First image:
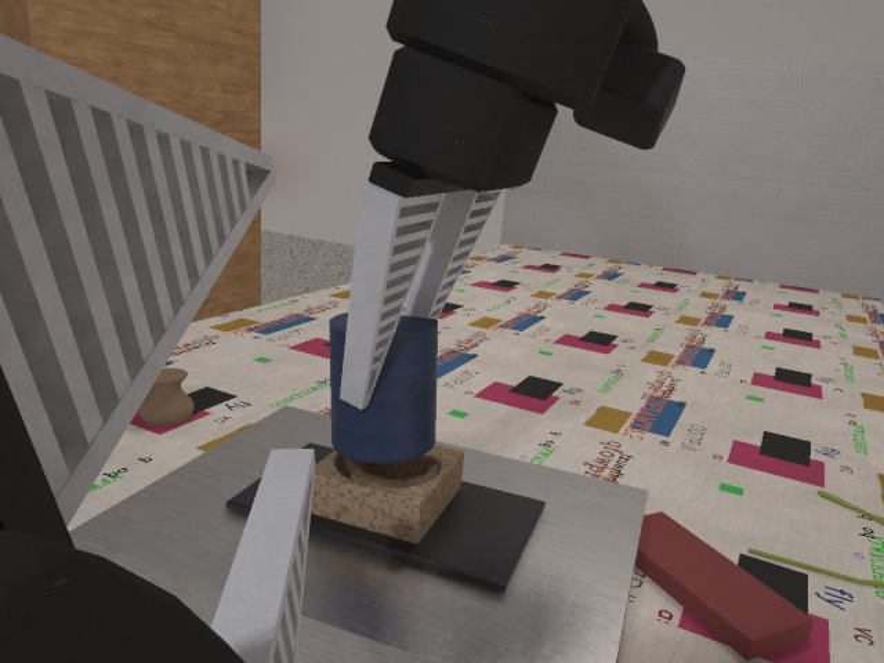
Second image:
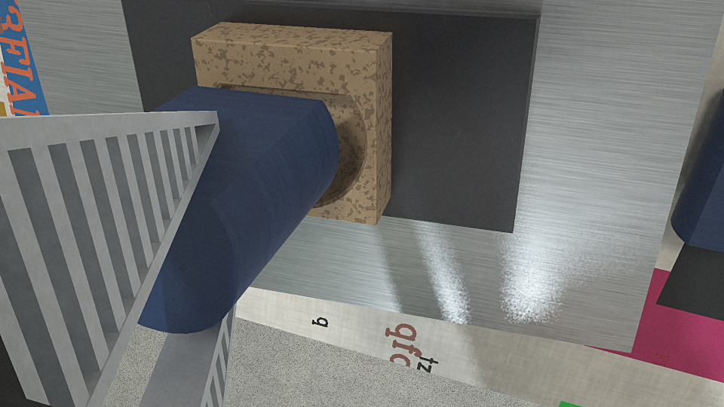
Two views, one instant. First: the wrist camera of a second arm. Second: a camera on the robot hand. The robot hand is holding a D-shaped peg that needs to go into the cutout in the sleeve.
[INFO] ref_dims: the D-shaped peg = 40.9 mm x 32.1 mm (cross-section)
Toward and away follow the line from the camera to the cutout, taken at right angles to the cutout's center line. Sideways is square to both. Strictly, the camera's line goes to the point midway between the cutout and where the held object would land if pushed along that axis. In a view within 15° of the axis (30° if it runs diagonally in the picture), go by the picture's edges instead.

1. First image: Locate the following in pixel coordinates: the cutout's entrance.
(388, 461)

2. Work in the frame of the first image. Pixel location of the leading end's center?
(384, 440)

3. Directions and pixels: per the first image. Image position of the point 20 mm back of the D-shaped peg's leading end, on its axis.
(384, 392)

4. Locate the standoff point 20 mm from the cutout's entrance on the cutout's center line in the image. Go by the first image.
(391, 414)

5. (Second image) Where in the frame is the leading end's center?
(261, 137)

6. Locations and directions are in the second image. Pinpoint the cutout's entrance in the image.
(286, 136)

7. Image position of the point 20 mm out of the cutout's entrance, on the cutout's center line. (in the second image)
(253, 171)

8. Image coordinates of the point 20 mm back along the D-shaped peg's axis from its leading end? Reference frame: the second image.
(218, 174)

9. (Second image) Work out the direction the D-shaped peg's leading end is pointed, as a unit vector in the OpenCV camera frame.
[0.33, -0.48, 0.81]

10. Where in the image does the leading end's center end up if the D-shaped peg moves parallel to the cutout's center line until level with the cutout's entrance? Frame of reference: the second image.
(272, 126)

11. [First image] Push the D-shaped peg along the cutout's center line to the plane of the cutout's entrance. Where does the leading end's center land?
(383, 456)

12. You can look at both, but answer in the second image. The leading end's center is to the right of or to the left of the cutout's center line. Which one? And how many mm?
4.2 mm left

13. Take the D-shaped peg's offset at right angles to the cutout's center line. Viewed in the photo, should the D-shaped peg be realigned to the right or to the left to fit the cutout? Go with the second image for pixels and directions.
Right

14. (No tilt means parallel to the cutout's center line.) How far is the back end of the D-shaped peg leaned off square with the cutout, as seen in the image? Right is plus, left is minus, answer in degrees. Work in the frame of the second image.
-2°

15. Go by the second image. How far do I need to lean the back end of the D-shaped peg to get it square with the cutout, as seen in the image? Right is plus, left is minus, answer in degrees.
2°

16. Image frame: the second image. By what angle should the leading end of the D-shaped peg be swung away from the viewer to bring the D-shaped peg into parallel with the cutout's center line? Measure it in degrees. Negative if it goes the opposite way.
2

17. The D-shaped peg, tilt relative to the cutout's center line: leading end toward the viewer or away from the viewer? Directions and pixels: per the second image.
Toward
